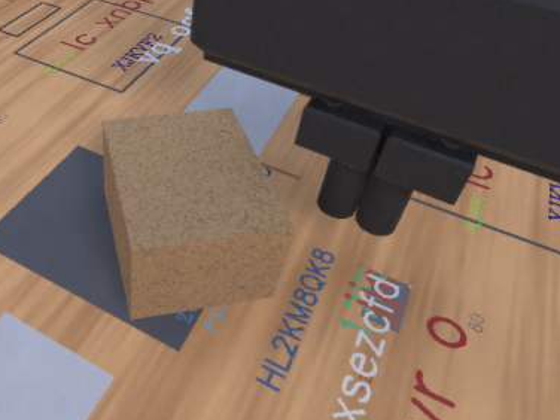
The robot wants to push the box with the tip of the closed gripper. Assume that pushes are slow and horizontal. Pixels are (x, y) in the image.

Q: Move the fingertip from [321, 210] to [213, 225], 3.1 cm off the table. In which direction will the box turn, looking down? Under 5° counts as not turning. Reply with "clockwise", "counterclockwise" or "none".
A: clockwise
